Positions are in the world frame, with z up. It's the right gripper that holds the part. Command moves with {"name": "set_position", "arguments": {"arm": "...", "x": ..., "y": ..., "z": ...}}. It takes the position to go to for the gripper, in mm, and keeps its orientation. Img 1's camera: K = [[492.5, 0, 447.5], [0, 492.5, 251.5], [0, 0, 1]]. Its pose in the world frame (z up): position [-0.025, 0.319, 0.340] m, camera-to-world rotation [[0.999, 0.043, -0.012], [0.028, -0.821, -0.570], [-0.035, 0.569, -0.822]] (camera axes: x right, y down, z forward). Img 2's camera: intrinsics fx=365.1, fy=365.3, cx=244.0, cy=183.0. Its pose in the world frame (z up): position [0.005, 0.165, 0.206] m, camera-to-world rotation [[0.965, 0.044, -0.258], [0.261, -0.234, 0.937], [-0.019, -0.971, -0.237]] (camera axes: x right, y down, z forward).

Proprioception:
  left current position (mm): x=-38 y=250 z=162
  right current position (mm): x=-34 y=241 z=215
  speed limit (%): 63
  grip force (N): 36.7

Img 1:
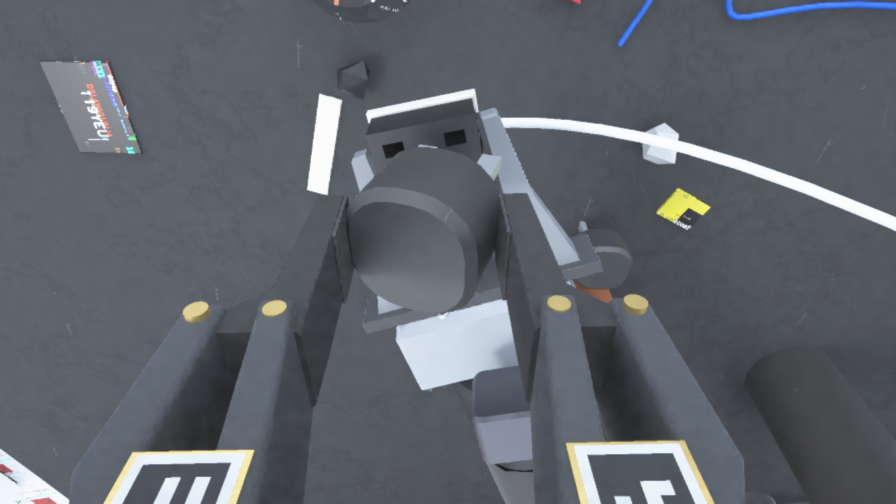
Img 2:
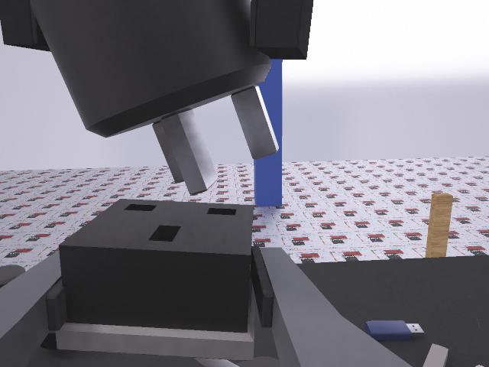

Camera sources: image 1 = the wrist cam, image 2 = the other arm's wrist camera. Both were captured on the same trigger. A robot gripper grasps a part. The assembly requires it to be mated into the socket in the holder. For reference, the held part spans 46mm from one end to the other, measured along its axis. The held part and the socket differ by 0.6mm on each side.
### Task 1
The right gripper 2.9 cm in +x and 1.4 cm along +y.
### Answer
{"name": "set_position", "arguments": {"arm": "right", "x": -5, "y": 255, "z": 215}}

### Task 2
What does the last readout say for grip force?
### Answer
36.7 N

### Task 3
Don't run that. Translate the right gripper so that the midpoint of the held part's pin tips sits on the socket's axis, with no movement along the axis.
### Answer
{"name": "set_position", "arguments": {"arm": "right", "x": -44, "y": 240, "z": 216}}
